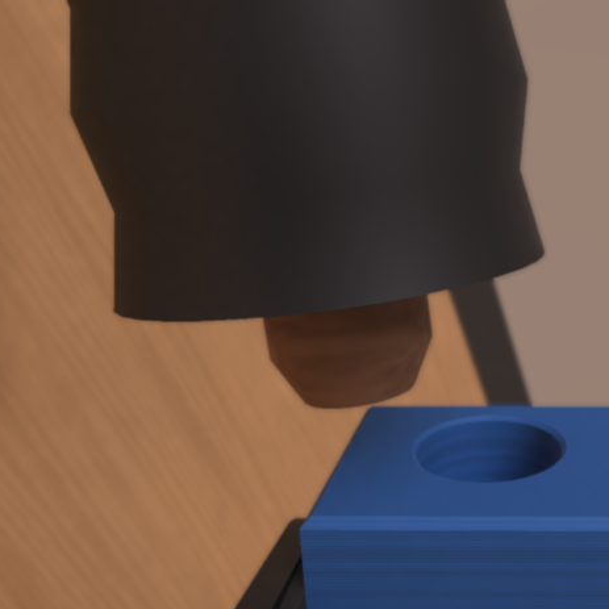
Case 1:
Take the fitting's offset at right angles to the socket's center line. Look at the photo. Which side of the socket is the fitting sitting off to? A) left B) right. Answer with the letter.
A

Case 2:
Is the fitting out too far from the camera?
No

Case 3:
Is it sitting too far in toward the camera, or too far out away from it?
Too far in toward the camera

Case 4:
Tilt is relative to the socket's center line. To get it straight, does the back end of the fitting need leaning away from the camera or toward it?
Toward the camera

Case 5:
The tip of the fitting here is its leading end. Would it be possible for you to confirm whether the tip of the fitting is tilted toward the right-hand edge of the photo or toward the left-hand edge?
It is tilted toward the right-hand edge.

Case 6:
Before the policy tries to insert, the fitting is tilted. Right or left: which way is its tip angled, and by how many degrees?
Right, 5 degrees
